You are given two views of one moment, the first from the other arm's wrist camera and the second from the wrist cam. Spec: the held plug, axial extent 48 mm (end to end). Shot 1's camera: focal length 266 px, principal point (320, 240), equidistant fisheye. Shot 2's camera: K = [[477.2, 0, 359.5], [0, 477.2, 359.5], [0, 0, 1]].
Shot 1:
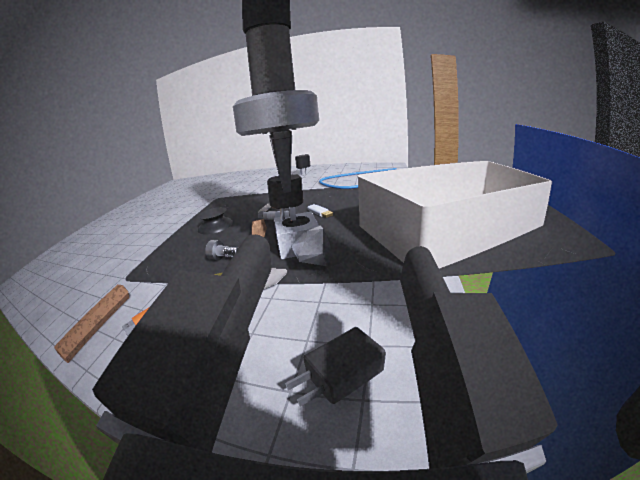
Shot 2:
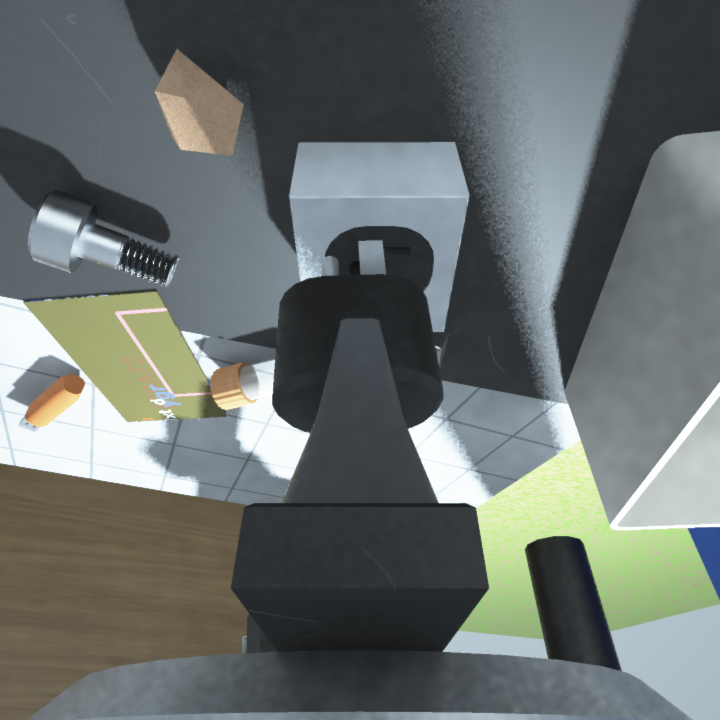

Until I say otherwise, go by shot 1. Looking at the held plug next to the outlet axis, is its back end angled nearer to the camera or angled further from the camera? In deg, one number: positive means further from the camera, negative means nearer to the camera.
-3

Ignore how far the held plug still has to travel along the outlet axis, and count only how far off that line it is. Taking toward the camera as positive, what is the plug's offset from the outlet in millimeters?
-4.4 mm

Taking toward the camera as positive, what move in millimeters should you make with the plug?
4.4 mm

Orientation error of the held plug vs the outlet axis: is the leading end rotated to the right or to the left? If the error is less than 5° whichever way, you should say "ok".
ok
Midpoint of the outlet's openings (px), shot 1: (295, 221)
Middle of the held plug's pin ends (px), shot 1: (288, 218)
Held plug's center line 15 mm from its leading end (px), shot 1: (286, 206)
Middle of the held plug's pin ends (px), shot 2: (351, 260)
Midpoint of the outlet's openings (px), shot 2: (378, 269)
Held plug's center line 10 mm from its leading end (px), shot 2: (352, 286)
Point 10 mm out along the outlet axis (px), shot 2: (379, 292)
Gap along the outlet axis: 2.6 mm
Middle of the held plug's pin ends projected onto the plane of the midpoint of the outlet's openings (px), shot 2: (351, 255)
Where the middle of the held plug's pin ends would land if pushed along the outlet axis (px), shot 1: (288, 220)

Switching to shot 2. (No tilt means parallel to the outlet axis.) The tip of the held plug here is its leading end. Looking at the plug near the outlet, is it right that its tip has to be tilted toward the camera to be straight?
No
